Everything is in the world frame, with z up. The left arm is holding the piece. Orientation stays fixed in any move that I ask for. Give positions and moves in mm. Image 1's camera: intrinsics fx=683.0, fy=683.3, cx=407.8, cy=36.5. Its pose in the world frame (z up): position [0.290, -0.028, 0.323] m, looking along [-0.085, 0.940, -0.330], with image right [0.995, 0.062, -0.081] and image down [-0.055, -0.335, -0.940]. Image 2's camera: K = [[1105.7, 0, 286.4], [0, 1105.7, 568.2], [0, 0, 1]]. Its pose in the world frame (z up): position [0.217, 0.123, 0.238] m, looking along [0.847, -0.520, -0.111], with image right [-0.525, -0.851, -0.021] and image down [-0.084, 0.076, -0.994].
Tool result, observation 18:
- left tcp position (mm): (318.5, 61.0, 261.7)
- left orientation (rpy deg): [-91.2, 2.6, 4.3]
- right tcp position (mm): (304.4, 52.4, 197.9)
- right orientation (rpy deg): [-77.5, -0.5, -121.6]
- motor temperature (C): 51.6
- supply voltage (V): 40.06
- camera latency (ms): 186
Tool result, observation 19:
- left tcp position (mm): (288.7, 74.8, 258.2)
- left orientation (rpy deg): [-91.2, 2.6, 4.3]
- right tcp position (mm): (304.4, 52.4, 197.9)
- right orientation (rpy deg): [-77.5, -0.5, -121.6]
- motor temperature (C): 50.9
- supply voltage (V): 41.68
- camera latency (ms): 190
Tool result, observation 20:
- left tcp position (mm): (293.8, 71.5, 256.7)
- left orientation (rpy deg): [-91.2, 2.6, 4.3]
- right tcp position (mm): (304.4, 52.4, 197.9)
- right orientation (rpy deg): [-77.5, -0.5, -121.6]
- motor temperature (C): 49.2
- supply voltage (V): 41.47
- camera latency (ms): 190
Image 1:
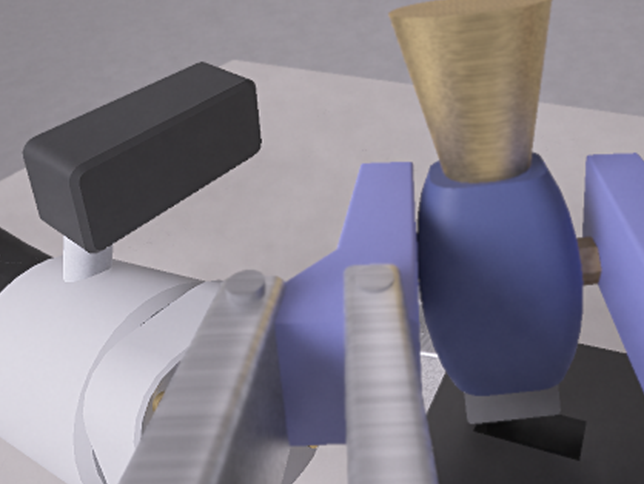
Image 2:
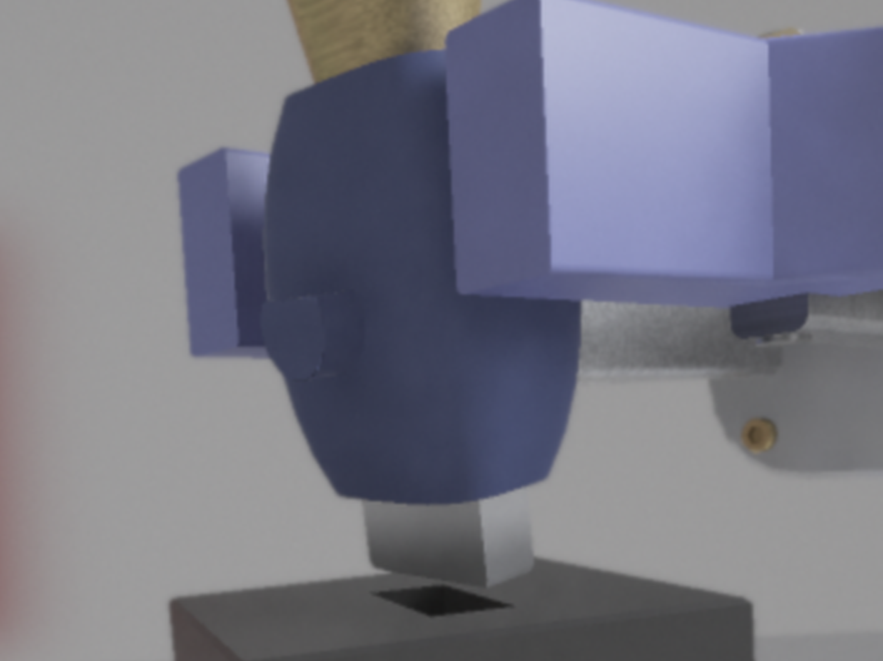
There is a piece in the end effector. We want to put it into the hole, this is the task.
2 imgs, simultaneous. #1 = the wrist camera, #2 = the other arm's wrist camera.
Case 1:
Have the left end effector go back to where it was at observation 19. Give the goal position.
(288.7, 74.8, 258.2)
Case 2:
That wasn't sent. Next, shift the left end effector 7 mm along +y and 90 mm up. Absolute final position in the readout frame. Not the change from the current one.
(293.8, 78.5, 346.7)
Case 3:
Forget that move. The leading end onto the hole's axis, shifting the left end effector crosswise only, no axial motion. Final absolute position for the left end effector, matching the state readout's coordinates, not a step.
(296.7, 70.7, 256.7)
